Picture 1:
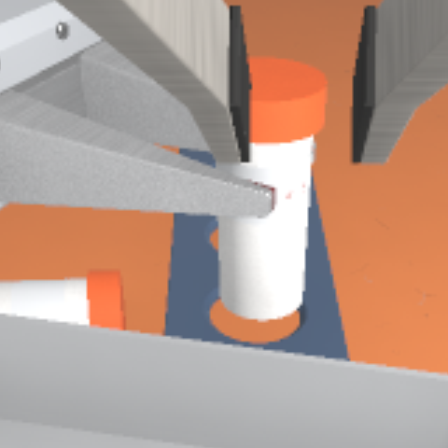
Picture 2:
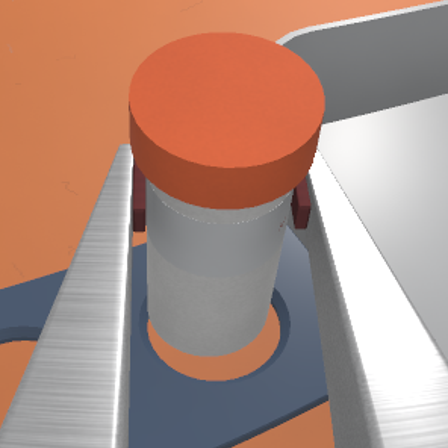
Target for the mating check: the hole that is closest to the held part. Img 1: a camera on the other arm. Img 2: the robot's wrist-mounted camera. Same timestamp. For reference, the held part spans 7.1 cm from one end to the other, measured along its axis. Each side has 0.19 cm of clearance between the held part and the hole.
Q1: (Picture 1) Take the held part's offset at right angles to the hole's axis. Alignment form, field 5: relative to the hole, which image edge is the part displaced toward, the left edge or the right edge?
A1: Right edge
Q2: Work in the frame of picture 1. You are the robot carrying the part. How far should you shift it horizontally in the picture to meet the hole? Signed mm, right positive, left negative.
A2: -2 mm
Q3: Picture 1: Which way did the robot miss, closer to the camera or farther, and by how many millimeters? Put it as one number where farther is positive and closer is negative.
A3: +1 mm
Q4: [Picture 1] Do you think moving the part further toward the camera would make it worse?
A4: No
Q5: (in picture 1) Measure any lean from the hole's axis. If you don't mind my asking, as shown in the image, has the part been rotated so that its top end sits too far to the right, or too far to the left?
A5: Its top end sits 3° too far to the left.
